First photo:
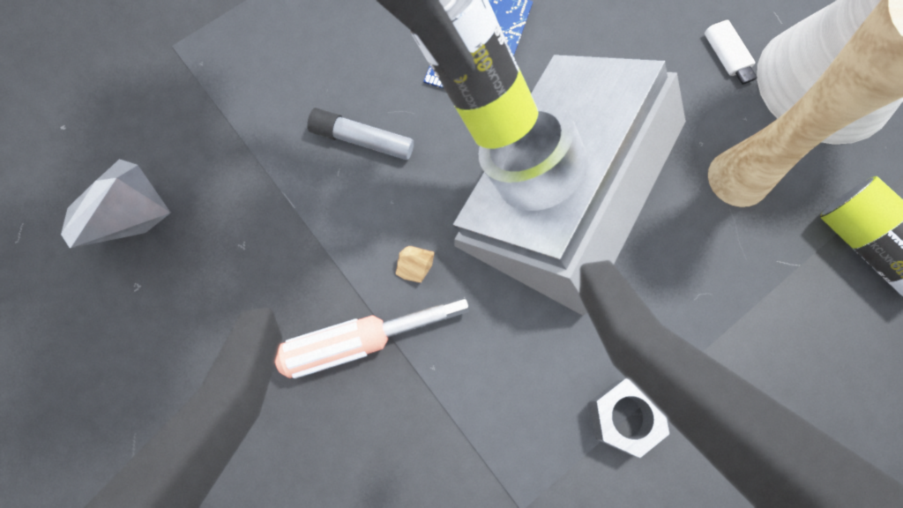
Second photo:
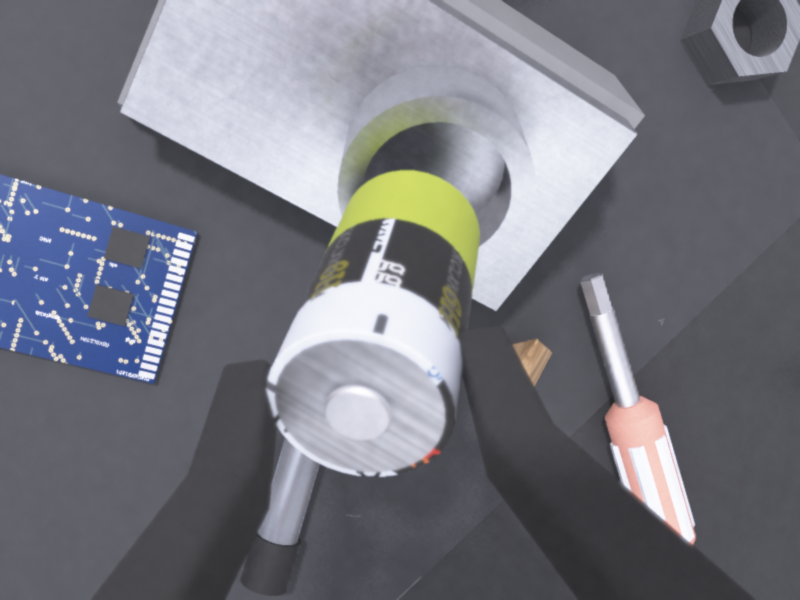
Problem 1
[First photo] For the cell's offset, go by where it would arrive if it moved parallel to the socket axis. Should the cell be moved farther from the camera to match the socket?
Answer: No

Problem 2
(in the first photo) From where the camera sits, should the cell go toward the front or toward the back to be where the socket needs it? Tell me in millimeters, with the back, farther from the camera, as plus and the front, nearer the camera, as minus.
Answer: -6.4 mm

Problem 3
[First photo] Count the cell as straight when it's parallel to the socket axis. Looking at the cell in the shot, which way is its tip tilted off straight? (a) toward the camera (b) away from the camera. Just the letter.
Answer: a

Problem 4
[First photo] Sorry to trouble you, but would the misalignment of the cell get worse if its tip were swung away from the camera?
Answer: No

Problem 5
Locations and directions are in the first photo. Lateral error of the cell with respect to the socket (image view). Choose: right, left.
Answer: Left

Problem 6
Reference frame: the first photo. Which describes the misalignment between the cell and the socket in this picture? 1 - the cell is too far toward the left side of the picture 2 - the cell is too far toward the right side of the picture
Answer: 1

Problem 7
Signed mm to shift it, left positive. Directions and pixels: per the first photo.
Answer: -3.3 mm
